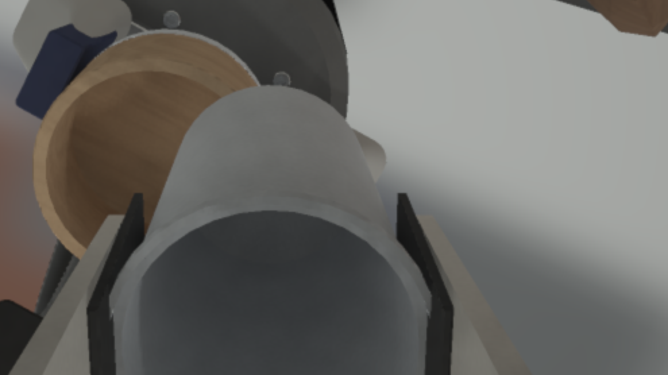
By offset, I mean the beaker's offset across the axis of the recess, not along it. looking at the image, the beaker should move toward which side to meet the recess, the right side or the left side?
the left side

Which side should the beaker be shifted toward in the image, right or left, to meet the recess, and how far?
Left, 22.4 mm

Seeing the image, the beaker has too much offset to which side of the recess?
The right

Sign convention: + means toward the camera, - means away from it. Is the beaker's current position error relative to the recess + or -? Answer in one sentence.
The error is +.

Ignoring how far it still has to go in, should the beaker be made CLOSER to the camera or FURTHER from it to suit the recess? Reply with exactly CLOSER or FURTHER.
FURTHER
